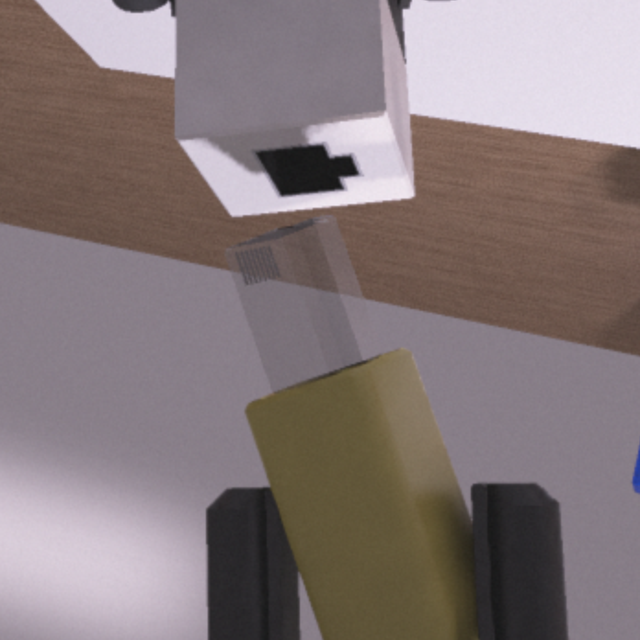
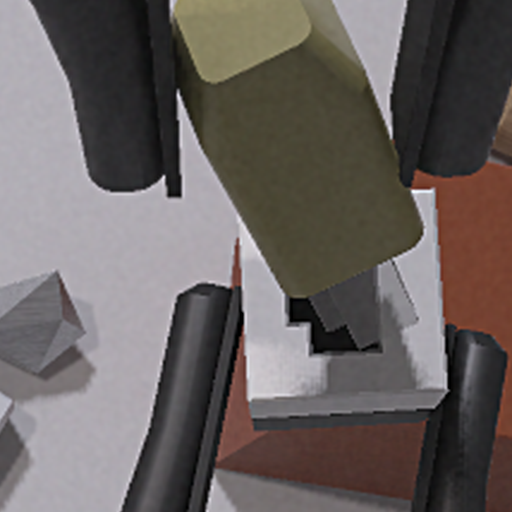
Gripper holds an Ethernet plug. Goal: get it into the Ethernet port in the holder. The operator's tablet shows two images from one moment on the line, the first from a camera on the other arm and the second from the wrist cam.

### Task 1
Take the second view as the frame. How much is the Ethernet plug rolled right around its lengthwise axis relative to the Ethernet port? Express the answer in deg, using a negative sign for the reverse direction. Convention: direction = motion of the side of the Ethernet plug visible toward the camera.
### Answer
19
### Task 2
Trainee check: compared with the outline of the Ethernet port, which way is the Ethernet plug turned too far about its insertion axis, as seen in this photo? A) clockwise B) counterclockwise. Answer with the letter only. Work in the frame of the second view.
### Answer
B
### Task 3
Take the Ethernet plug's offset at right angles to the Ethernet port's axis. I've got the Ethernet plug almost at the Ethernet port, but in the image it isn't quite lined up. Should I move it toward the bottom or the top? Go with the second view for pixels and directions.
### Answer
top
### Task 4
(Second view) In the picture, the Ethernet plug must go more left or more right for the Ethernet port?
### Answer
More left
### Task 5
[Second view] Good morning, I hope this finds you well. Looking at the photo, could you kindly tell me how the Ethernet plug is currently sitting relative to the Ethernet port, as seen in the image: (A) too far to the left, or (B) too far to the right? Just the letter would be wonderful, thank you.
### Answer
B
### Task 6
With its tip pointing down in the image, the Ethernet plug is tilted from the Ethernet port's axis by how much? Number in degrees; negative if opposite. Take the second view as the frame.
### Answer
18
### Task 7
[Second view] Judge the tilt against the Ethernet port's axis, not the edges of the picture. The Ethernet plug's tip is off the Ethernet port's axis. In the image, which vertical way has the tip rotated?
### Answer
Down
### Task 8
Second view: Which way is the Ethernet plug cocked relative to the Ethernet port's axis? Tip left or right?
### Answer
Right
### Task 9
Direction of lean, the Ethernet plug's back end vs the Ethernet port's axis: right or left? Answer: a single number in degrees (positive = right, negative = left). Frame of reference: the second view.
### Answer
-15
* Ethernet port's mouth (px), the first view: (301, 171)
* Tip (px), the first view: (277, 233)
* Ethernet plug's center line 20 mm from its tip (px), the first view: (343, 422)
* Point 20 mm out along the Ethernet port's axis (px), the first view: (307, 358)
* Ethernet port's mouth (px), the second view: (342, 294)
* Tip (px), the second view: (369, 291)
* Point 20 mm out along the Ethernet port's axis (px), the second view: (349, 256)
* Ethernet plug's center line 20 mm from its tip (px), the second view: (320, 186)
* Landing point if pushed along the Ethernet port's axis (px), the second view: (366, 303)
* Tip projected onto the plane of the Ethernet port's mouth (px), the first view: (276, 169)
